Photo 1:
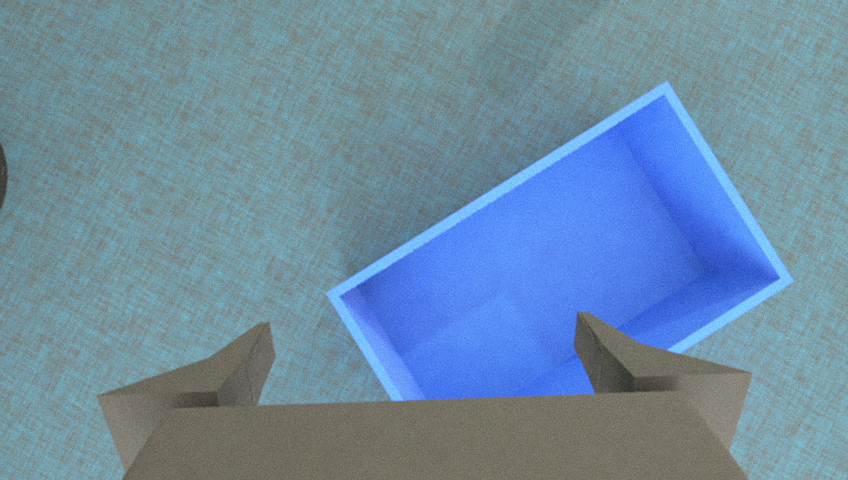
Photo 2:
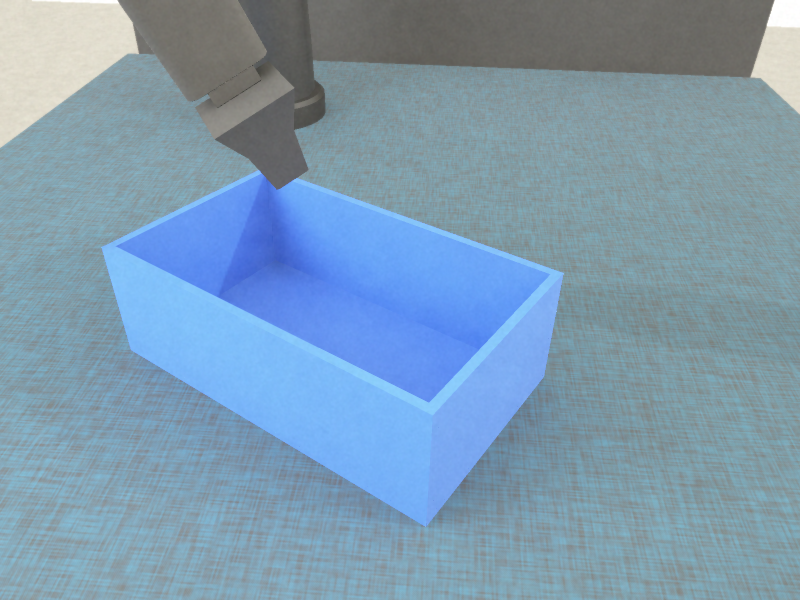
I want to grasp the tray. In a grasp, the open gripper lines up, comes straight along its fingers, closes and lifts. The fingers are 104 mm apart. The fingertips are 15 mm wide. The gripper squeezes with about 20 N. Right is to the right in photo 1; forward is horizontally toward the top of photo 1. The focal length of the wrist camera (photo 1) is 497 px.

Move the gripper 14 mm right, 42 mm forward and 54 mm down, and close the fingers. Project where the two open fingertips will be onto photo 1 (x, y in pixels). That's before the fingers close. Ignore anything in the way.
(339, 225) and (568, 218)

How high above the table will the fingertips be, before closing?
41 mm

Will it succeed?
Yes
